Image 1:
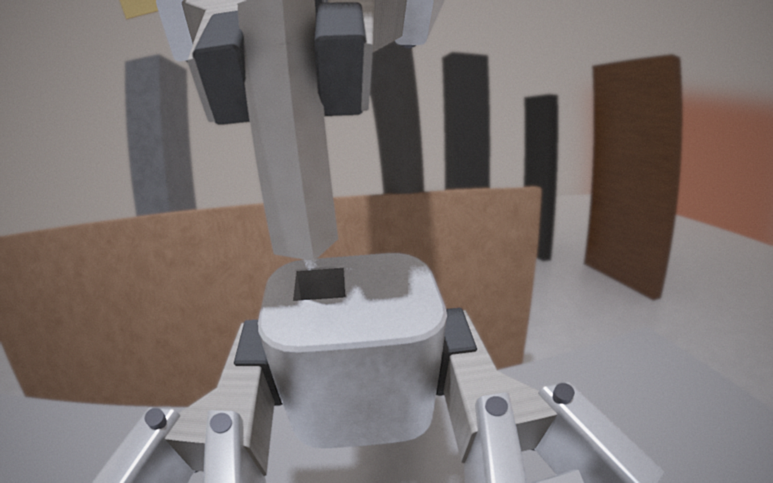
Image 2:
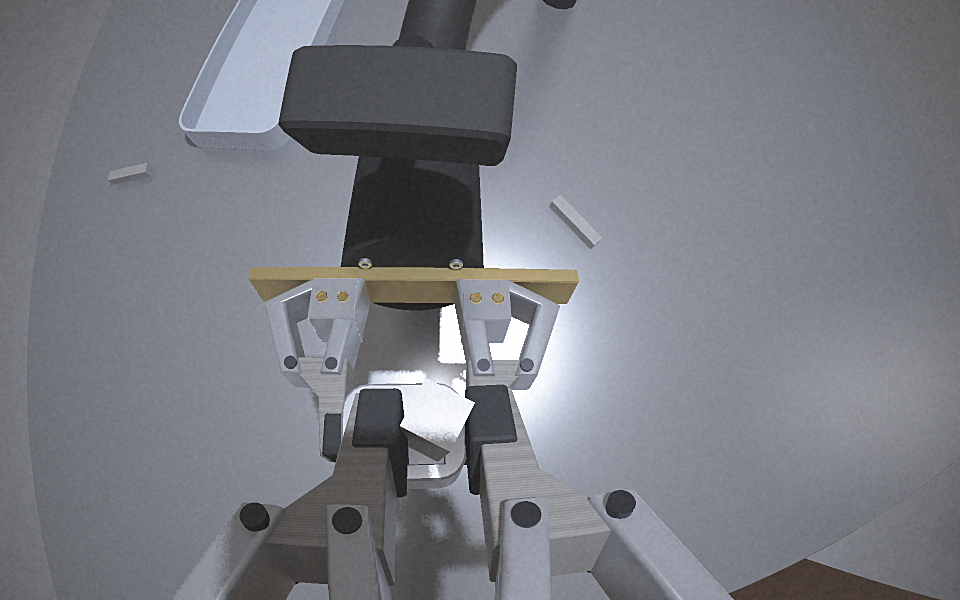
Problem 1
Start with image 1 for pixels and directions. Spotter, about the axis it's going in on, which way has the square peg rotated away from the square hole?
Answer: Clockwise
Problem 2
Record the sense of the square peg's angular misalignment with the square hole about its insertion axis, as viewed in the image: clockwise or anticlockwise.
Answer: clockwise
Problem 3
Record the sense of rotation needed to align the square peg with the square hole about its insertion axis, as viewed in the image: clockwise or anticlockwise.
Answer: anticlockwise
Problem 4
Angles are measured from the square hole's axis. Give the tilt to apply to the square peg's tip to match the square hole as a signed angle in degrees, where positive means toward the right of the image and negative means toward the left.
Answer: -2°
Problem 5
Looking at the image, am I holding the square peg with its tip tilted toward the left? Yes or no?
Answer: No
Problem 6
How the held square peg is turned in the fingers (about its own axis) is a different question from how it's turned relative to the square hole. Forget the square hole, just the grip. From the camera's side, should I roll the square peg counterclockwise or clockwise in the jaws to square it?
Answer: counterclockwise
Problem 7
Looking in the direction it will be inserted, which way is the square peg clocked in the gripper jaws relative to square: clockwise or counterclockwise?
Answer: Clockwise
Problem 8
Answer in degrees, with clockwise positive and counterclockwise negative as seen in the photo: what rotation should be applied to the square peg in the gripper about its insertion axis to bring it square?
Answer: -29°
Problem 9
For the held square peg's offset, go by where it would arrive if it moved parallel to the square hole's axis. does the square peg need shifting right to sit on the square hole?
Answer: yes
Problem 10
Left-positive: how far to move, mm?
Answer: -1.7 mm
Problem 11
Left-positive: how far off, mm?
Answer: 1.7 mm
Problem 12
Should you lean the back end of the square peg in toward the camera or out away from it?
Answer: toward
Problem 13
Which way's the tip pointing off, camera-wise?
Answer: Toward the camera.
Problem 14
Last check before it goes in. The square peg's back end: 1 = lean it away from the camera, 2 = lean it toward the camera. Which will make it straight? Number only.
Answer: 2
